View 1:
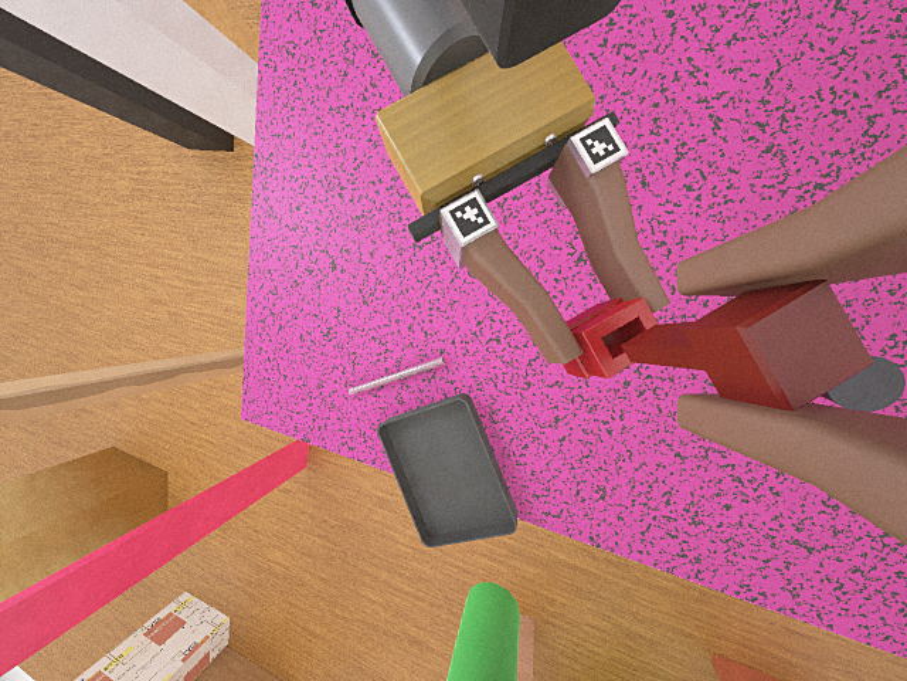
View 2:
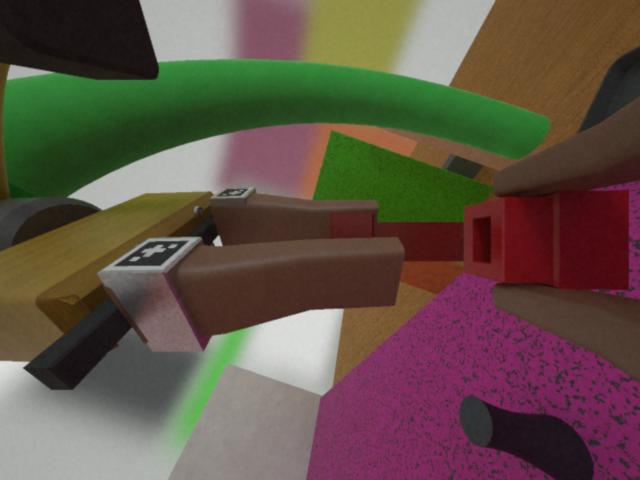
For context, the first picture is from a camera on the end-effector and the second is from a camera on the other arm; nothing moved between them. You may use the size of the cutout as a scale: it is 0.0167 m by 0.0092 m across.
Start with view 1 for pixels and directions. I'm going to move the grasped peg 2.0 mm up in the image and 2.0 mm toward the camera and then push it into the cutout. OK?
Yes. It's already straight, so go ahead.

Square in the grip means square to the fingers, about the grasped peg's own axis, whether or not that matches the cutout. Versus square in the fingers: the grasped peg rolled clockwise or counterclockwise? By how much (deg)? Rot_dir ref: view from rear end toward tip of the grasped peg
31° counterclockwise

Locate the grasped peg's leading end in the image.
(643, 343)

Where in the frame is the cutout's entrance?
(626, 337)

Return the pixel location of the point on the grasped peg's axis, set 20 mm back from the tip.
(688, 343)

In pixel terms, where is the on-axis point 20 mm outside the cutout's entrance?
(664, 337)

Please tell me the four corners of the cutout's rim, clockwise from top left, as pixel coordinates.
(601, 338), (639, 316), (650, 337), (613, 359)

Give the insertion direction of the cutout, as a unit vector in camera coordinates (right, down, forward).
[-0.03, 0.00, 1.00]

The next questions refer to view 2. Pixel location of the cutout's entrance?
(480, 240)

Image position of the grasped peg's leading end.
(457, 241)

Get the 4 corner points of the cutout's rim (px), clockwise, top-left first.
(472, 218), (490, 216), (490, 263), (472, 261)

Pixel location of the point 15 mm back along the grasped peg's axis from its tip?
(417, 241)

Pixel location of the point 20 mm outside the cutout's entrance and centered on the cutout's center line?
(425, 240)

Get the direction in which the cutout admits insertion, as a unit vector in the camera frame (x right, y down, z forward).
[1.00, 0.00, -0.05]

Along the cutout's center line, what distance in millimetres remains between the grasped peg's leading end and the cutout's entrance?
6.8 mm

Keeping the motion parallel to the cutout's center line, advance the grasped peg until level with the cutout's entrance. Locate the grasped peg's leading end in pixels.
(475, 241)

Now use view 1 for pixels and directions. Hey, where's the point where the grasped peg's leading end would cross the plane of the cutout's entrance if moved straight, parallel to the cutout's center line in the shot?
(631, 343)

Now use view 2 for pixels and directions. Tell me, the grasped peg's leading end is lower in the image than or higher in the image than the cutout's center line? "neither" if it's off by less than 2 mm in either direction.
neither
